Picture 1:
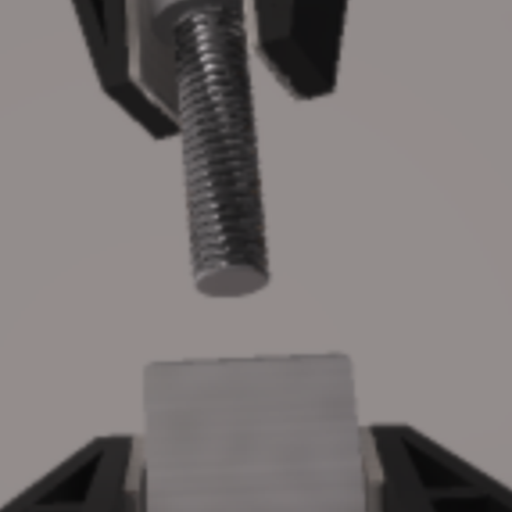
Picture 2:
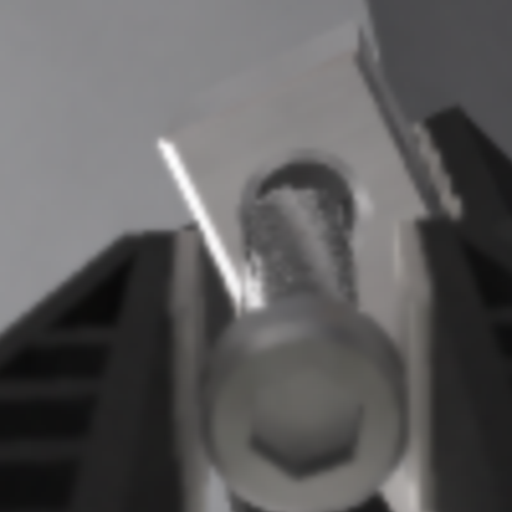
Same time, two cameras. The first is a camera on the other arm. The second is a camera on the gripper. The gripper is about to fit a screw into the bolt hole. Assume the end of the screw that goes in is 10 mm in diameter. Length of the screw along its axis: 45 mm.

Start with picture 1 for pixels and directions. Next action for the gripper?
Swing the screw's tail end 7° farther from the camera, pivoting on its leading end. Move the screw 1.6 mm closer to the camera. Then slide it straight in.
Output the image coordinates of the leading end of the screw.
[231, 283]
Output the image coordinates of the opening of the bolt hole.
[237, 425]
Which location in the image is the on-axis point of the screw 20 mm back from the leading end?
[219, 143]
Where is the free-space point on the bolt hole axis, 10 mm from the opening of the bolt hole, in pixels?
[233, 350]
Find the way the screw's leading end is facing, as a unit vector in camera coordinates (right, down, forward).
[0.06, 0.95, -0.30]
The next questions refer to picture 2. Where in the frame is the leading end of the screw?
[296, 235]
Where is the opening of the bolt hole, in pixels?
[304, 213]
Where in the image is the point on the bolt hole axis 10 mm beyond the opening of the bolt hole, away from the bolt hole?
[302, 231]
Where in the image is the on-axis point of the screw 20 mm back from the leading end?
[300, 309]
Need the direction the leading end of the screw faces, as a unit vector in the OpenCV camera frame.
[0.03, -0.30, 0.95]
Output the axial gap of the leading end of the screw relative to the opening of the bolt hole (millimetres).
20.2
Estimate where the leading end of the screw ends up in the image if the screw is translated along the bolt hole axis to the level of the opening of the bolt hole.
[301, 198]
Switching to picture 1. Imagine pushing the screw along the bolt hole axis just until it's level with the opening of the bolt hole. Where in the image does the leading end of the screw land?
[240, 431]
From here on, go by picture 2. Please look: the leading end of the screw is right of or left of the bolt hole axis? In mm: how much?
0.4 mm left
